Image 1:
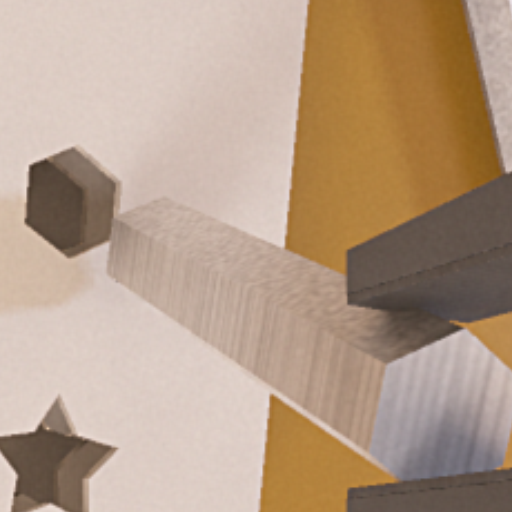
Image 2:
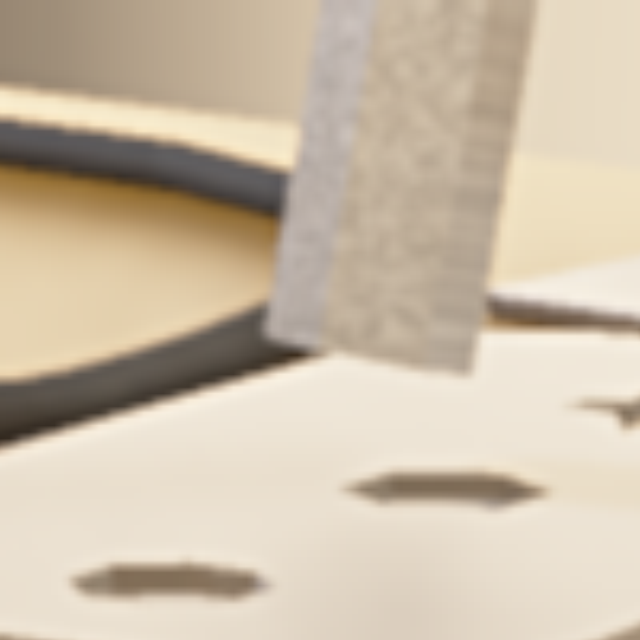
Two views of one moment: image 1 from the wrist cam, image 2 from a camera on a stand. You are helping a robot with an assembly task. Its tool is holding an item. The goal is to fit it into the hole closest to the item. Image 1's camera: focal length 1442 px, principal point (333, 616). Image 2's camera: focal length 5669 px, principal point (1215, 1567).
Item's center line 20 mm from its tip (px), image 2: (414, 93)
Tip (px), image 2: (369, 356)
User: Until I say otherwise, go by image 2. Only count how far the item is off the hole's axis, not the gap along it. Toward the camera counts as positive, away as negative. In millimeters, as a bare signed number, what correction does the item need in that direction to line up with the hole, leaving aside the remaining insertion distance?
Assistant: 10.3
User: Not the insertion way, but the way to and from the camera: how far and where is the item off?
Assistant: 10.3 mm too far from the camera
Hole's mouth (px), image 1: (73, 202)
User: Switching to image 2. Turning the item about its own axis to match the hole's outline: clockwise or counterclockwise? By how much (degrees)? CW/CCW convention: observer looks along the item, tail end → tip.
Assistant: 0°
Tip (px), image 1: (155, 252)
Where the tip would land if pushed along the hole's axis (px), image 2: (370, 461)
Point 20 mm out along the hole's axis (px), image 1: (124, 192)
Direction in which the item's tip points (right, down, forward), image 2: [-0.21, 0.95, 0.23]
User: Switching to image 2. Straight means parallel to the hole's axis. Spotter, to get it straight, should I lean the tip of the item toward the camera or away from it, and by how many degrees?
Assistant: Away from the camera, 7°
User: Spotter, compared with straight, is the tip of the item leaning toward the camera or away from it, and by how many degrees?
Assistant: Toward the camera, 7°
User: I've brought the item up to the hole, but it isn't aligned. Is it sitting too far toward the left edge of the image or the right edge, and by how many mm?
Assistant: The left edge, 5.7 mm
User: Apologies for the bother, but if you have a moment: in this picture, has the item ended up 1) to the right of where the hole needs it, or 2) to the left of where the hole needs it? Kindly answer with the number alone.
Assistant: 2
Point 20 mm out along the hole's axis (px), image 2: (444, 222)
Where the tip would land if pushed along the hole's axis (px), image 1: (134, 254)
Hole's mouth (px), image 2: (446, 490)
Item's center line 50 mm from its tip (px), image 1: (273, 319)
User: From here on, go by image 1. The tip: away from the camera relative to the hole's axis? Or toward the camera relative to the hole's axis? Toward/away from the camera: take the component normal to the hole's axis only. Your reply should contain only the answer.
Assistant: Away
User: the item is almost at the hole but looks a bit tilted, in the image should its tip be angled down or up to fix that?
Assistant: its tip should be angled down.
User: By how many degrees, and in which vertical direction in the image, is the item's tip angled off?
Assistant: 10° up
